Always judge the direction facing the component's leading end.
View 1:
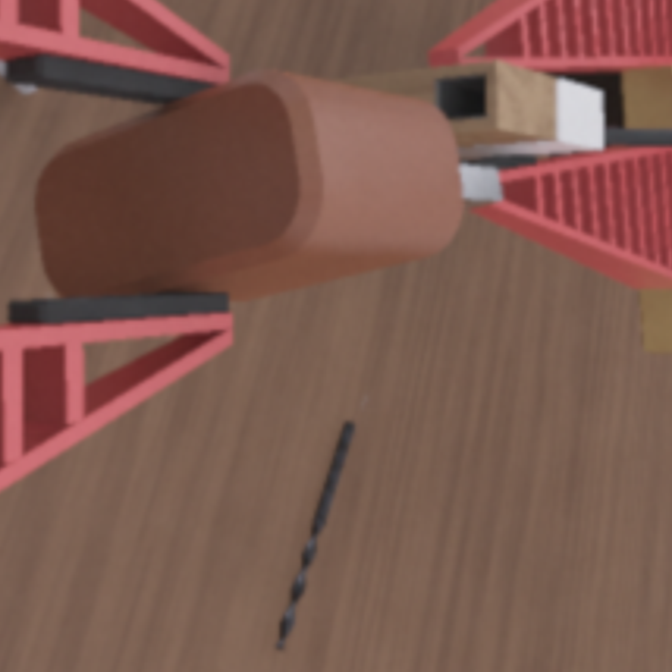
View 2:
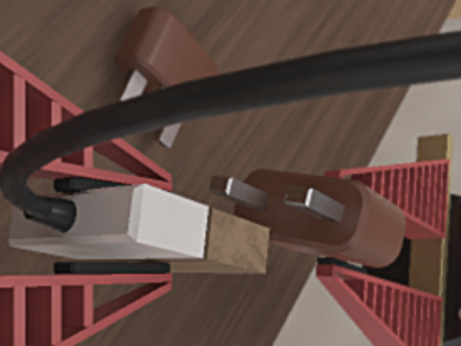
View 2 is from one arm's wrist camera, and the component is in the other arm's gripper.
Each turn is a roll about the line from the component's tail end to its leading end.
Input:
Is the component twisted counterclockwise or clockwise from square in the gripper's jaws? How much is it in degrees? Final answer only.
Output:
clockwise, 10°
